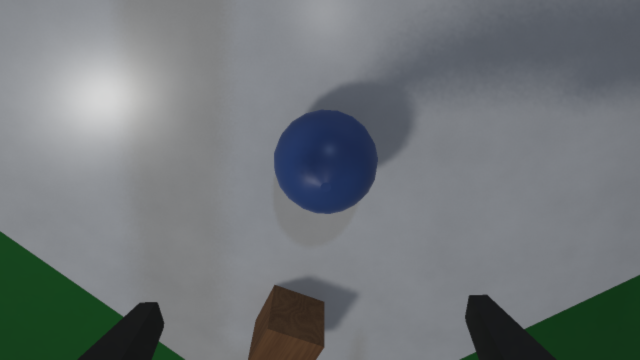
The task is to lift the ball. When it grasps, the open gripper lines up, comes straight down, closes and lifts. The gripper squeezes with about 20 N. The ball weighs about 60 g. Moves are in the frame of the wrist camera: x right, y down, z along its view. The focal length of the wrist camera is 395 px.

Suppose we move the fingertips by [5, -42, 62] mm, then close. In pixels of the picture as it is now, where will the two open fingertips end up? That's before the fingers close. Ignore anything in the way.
[219, 189] and [430, 182]

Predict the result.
It slips out as the fingers close.

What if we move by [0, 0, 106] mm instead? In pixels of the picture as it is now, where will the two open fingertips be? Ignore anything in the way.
[230, 255] and [402, 250]
